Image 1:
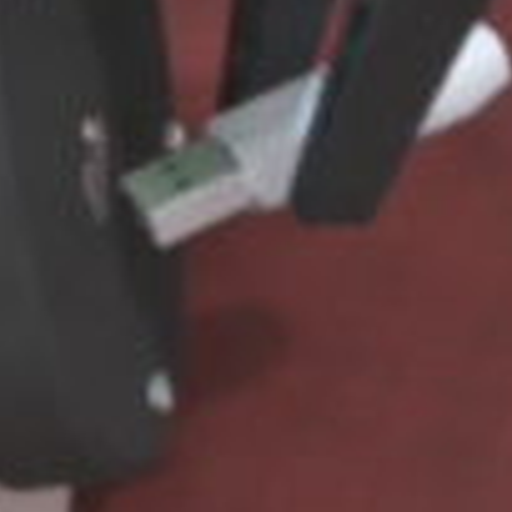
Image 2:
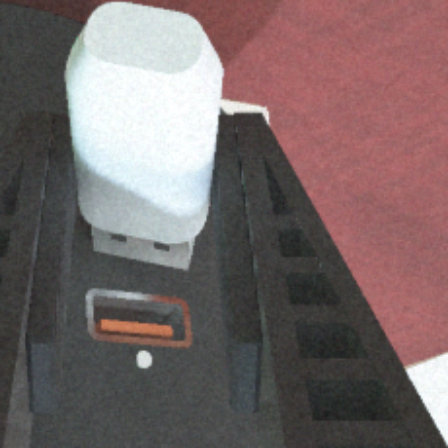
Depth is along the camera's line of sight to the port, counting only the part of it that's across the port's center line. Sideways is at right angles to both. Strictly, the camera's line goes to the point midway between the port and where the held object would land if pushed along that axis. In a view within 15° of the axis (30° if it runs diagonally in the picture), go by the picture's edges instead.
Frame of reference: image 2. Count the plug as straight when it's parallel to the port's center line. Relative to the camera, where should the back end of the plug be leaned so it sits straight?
Away from the camera
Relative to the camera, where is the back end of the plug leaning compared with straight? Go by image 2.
Toward the camera
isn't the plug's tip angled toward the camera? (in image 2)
no
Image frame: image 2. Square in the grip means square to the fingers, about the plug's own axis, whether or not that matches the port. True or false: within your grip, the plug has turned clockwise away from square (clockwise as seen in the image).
True
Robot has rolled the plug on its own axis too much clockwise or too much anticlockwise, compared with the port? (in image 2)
clockwise
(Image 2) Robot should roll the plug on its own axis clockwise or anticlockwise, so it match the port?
anticlockwise
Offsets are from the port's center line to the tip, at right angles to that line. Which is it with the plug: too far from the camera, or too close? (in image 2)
Too far from the camera, 5.8 mm.
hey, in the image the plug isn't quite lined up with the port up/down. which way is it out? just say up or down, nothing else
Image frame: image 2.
up
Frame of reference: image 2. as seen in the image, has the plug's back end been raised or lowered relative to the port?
it's been raised.
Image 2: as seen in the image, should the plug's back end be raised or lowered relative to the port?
it should be lowered.
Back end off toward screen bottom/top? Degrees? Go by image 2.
Toward screen top, 17°
